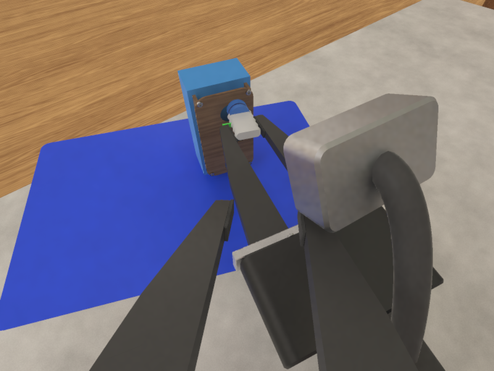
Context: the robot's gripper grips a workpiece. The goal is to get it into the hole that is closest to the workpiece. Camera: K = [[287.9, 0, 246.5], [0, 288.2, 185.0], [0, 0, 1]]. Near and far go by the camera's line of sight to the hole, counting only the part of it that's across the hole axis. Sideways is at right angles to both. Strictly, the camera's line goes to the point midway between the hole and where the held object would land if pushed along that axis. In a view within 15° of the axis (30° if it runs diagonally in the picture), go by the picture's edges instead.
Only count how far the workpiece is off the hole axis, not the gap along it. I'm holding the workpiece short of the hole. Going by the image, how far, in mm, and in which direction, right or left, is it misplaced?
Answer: 7.5 mm, right
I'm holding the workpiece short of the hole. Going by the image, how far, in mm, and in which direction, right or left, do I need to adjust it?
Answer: 7.5 mm, left
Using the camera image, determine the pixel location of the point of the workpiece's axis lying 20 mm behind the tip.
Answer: (241,118)
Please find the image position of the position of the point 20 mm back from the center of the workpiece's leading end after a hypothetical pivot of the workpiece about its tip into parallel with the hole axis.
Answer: (243,120)
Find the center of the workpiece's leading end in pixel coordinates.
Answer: (236,108)
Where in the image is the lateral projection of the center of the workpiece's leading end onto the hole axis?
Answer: (231,115)
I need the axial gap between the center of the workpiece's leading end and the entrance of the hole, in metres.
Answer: 0.0037
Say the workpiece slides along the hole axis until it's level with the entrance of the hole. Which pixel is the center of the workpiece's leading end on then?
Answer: (235,106)
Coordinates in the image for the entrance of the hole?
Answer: (230,113)
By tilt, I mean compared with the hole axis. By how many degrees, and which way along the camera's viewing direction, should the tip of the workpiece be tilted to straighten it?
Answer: 10.3° toward the camera
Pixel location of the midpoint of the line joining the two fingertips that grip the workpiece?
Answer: (240,123)
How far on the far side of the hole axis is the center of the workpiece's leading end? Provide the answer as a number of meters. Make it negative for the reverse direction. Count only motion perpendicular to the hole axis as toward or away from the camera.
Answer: -0.0045
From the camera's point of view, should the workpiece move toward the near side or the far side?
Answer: Toward the far side.
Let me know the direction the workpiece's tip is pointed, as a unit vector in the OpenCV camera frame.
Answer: [-0.24, -0.66, 0.71]
